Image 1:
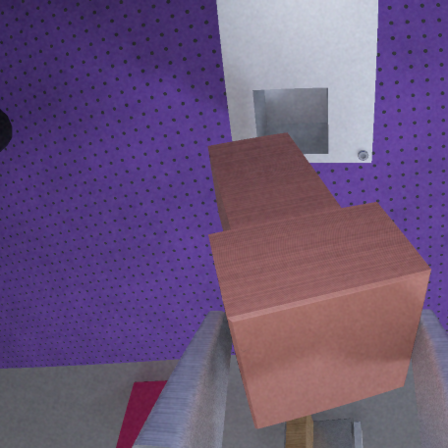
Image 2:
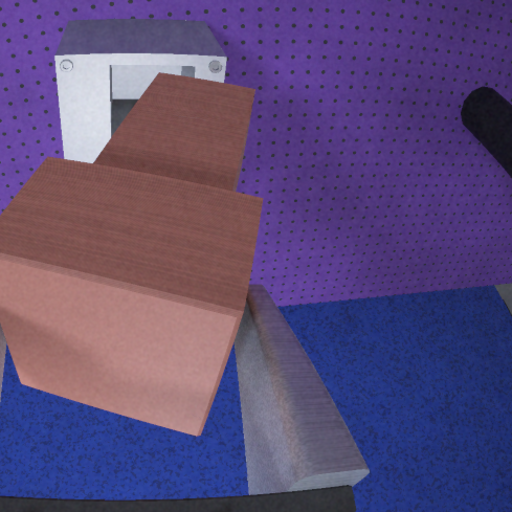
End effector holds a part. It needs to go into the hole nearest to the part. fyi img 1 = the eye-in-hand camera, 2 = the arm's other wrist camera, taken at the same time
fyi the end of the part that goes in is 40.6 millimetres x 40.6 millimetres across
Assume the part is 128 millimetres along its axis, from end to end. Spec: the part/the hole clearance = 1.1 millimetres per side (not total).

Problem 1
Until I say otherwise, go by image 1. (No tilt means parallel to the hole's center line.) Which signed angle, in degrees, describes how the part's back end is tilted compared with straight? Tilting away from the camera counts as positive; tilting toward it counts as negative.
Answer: -5°
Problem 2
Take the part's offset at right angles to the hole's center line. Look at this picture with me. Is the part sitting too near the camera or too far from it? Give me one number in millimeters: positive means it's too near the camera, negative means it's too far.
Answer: -16 mm
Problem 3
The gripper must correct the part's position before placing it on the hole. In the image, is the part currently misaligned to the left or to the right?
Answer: To the left
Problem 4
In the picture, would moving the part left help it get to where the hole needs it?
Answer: No
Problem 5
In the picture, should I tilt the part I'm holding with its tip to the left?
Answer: No
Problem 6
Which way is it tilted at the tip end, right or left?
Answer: left
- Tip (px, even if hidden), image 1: [251, 173]
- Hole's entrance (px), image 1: [291, 122]
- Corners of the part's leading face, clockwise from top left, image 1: [210, 146], [284, 134], [288, 197], [220, 210]
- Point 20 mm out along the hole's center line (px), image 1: [289, 135]
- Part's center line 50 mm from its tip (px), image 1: [273, 223]
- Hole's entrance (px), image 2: [151, 102]
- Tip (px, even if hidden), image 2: [202, 120]
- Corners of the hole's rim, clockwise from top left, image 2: [109, 65], [195, 66], [189, 138], [111, 137]
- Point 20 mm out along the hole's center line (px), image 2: [153, 119]
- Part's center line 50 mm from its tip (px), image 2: [177, 180]
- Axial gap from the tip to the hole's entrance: 0.042 m
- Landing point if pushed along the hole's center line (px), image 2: [190, 84]
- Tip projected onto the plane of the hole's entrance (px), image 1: [260, 140]
